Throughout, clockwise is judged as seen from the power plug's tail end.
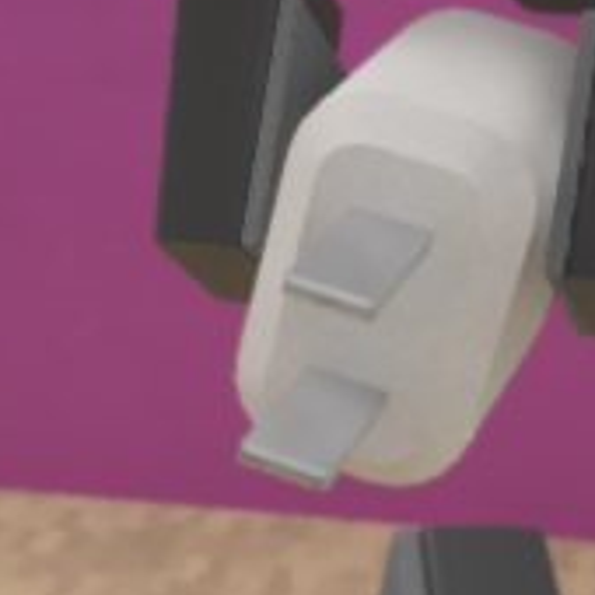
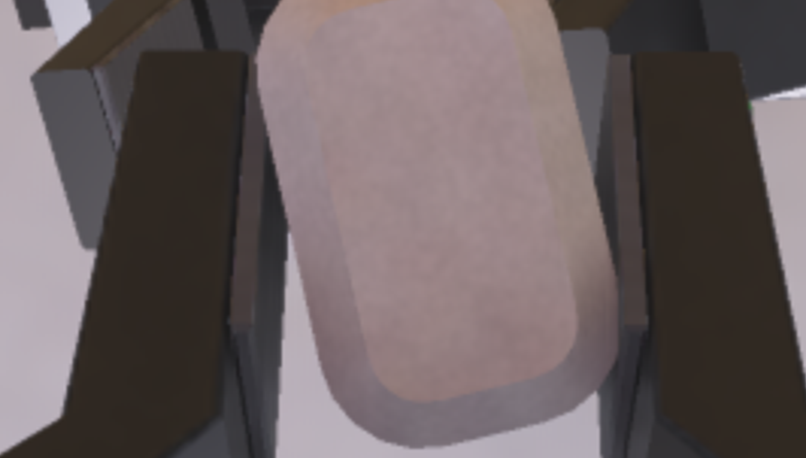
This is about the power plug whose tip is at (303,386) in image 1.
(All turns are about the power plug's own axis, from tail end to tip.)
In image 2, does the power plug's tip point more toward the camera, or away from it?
away
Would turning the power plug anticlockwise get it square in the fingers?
no
